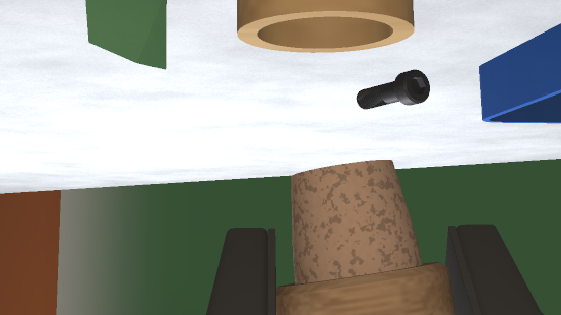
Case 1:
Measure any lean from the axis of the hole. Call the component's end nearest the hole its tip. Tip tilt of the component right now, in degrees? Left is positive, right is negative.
+8°
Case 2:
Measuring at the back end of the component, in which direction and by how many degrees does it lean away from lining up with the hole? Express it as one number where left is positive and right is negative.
-8°
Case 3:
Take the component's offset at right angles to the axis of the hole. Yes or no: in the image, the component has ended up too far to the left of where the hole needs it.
No
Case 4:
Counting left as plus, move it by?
2 mm
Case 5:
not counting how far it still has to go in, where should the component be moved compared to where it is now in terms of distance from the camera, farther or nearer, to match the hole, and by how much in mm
nearer, 11 mm
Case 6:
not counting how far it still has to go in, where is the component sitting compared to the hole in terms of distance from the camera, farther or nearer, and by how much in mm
farther, 11 mm
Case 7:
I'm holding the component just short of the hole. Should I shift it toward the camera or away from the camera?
I should shift it toward the camera.
